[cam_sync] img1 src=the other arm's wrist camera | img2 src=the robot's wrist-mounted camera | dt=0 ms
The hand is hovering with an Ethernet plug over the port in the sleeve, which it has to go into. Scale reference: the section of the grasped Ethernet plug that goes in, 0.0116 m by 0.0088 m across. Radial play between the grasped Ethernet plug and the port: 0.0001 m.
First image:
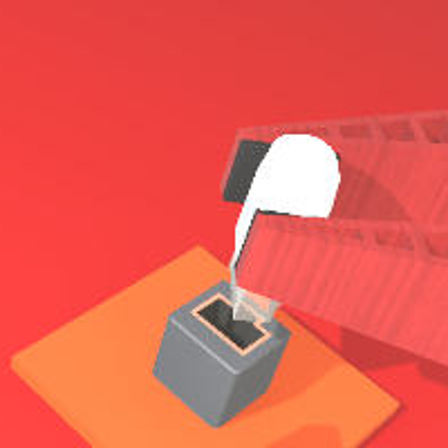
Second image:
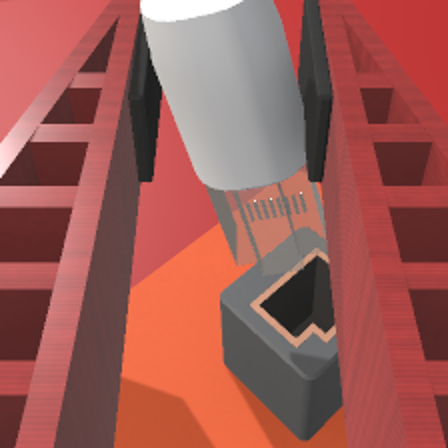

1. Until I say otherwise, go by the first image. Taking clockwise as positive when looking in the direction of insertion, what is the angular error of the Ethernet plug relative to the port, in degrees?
43°
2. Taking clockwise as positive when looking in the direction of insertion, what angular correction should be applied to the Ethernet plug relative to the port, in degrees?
-43°
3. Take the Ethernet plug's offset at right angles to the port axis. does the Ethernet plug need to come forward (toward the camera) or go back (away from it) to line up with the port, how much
back, 3.6 mm
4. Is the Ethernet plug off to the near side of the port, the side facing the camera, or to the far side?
near
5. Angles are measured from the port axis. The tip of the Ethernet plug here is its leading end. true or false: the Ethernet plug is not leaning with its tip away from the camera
false
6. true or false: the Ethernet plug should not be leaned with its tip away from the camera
true
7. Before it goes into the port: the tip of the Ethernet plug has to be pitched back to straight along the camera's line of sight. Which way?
Toward the lens
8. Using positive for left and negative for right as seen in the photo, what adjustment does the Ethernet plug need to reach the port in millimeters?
+1.3 mm
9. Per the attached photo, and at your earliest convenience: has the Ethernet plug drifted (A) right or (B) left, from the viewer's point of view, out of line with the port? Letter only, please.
A
